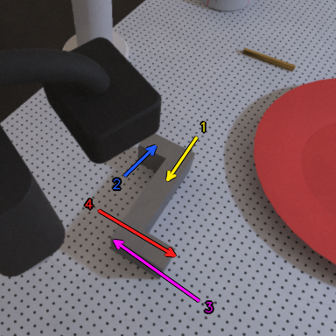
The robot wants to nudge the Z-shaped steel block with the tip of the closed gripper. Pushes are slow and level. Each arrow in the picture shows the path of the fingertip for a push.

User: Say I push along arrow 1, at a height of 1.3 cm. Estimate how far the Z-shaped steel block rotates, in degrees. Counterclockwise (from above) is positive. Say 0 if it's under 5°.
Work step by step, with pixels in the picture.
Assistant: The push goes from (196, 137) to (167, 179).
In the picture, it goes mostly down.
The center of mass is at (154, 200).
The push's line passes through the center of mass.
Pushing down, through the center of mass, slides it with almost no turn.
Answer: 0
